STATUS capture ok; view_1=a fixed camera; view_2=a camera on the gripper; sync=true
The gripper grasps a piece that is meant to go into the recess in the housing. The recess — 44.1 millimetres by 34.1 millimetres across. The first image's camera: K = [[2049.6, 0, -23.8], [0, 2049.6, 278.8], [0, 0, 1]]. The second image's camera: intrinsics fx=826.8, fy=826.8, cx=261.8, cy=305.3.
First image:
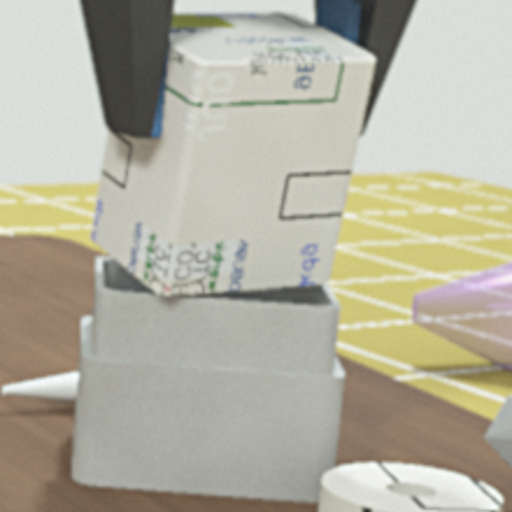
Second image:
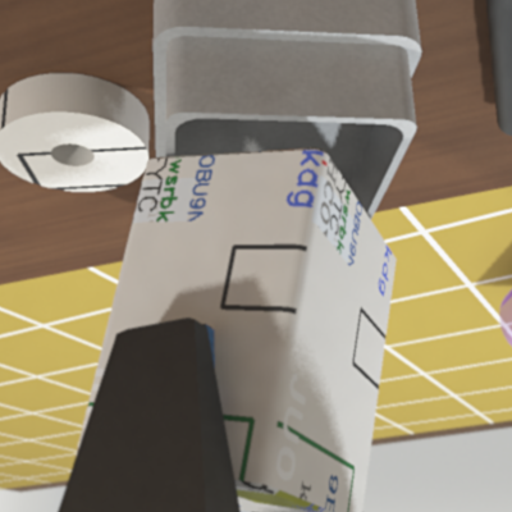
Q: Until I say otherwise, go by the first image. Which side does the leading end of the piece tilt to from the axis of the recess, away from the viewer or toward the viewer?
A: away

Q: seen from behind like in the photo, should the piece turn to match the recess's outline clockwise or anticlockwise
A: clockwise

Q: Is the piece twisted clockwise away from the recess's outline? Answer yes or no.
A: No

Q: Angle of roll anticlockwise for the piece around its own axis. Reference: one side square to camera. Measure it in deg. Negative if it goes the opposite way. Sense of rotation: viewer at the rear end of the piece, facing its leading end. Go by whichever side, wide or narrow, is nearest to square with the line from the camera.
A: 35

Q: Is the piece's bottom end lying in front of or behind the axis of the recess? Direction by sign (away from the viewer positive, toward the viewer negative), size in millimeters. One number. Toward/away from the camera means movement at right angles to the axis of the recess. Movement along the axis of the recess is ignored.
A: 0.5

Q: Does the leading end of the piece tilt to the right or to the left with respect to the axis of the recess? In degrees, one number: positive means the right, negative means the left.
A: -5

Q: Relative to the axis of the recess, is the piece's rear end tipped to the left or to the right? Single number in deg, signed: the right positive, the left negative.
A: 5
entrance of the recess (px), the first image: [213, 281]
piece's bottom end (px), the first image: [208, 262]
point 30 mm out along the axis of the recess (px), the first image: [226, 131]
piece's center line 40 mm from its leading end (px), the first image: [243, 70]
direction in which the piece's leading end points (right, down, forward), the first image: [-0.12, 0.91, 0.39]
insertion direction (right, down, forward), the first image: [-0.06, 0.98, 0.20]
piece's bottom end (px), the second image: [280, 211]
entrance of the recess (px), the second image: [275, 195]
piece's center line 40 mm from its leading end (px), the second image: [236, 451]
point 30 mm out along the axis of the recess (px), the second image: [283, 366]
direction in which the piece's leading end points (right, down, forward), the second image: [0.17, -0.94, 0.30]
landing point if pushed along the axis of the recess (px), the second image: [280, 191]
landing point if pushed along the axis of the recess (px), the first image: [206, 280]

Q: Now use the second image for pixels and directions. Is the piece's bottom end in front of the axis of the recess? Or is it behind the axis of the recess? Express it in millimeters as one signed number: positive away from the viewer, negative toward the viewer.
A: -1.2

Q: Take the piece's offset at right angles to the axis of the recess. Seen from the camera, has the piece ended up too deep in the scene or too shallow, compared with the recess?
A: Too shallow
